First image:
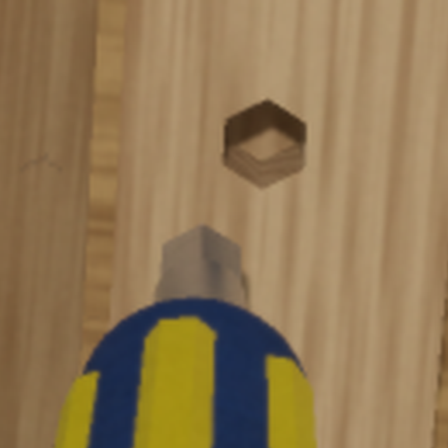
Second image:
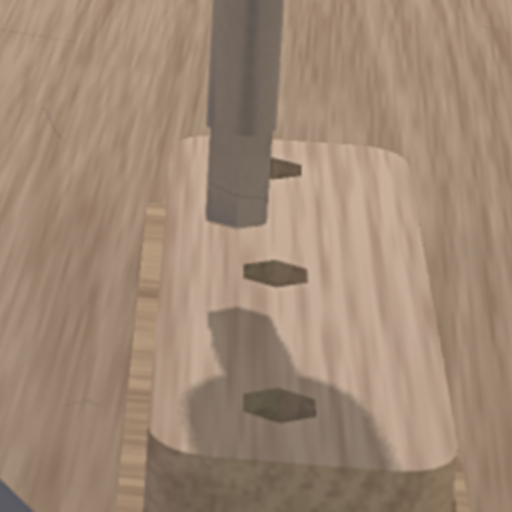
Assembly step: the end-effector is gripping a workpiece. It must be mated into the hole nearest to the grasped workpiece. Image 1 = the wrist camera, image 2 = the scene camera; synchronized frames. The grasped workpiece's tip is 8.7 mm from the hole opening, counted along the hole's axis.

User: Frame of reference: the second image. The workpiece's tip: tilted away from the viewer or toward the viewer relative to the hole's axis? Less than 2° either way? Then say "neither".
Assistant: neither
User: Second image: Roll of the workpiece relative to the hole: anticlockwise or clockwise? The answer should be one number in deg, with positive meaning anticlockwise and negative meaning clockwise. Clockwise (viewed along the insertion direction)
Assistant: 1.5
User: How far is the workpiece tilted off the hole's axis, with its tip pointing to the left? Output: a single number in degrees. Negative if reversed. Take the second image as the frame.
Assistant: -0.4
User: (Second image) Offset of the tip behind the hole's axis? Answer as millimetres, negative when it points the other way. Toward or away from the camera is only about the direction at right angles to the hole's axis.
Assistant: -7.9
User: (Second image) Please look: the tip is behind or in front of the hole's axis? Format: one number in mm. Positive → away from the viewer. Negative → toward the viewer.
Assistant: -7.9
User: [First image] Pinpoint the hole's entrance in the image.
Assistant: (264, 144)
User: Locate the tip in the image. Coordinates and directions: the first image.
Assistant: (201, 264)
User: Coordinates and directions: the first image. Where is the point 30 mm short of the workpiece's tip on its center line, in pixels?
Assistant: (194, 392)
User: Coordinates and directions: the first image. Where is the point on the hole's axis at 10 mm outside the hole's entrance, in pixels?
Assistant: (266, 179)
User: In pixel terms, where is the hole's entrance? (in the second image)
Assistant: (275, 273)
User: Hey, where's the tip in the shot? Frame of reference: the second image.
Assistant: (235, 219)
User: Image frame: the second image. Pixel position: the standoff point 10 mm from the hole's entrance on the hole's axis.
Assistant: (281, 183)
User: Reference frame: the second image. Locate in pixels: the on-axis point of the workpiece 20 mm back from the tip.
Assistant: (246, 28)
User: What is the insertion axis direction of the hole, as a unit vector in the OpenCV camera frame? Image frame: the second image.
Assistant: [-0.04, 0.96, 0.27]
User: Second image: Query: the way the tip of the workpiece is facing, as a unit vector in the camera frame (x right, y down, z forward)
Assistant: [-0.03, 0.97, 0.24]
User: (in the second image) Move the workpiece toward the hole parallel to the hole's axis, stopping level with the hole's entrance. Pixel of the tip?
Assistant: (230, 299)
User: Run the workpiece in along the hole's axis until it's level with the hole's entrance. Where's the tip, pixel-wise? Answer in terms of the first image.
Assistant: (202, 231)
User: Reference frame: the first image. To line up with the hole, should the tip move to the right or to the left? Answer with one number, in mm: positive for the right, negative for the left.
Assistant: 5.2
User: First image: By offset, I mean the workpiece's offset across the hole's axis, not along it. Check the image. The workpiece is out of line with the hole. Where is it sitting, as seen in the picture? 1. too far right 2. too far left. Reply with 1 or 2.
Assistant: 2
